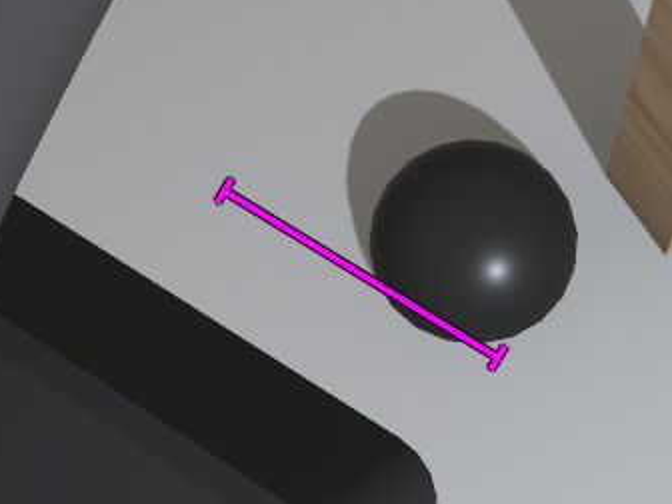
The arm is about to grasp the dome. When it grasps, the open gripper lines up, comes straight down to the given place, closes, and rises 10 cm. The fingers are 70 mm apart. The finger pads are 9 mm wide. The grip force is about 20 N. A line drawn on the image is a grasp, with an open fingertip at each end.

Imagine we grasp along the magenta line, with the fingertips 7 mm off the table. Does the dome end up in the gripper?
No.
